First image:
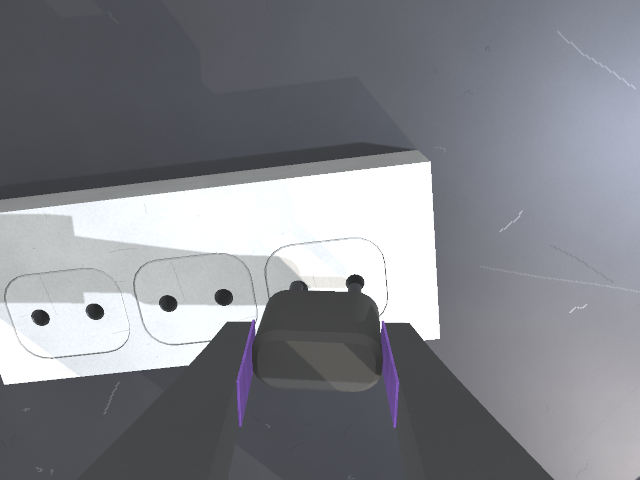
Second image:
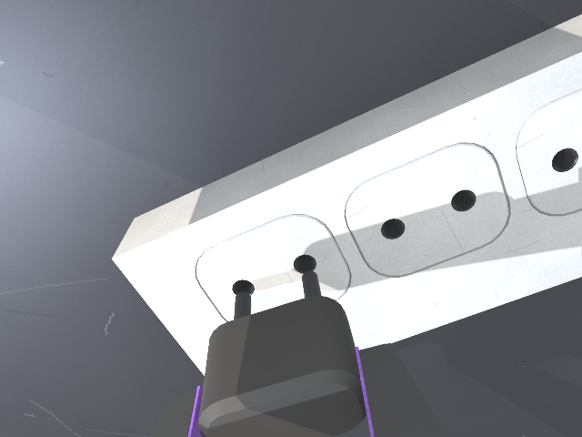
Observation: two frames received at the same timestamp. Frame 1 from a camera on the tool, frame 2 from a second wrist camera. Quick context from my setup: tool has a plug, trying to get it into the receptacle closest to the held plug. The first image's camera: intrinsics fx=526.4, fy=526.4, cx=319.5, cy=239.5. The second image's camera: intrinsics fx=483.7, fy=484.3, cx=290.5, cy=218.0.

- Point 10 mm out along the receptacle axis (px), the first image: (327, 298)
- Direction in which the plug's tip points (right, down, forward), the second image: [-0.06, -0.44, 0.89]

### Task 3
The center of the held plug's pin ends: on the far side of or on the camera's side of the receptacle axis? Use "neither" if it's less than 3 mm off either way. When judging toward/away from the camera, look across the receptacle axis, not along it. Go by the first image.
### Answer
neither

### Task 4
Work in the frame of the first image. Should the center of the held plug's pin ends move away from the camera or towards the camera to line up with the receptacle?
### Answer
Away
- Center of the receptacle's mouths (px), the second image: (273, 276)
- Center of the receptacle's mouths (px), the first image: (326, 286)

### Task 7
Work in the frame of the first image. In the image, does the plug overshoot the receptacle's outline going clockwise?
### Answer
Yes.

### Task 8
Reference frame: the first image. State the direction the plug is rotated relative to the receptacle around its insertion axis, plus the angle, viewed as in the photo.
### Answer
clockwise, 7°
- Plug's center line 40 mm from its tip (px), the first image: (317, 354)
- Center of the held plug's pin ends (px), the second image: (276, 287)
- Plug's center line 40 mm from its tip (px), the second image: (283, 403)
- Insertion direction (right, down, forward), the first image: [0.00, -0.32, 0.95]
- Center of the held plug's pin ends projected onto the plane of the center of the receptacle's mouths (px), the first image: (325, 282)

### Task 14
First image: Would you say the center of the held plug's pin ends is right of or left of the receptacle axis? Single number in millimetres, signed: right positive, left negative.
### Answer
-0.4

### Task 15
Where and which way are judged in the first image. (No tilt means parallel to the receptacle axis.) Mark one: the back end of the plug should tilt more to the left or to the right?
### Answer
right

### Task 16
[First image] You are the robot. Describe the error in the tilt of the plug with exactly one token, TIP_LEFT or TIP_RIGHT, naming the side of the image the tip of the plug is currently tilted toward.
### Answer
TIP_RIGHT

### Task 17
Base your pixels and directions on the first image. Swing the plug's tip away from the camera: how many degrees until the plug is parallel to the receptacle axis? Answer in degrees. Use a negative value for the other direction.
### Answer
1

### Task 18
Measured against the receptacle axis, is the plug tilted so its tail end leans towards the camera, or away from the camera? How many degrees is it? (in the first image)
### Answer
Away, 1°
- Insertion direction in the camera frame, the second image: [-0.01, -0.49, 0.87]
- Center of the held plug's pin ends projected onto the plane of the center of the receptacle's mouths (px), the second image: (276, 279)
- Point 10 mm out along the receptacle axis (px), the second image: (272, 299)
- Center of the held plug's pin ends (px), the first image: (325, 287)

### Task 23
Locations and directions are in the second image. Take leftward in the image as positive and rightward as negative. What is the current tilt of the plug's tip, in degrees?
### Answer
3°

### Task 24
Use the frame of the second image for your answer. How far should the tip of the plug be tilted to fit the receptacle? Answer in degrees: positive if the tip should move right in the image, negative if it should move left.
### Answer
+3°
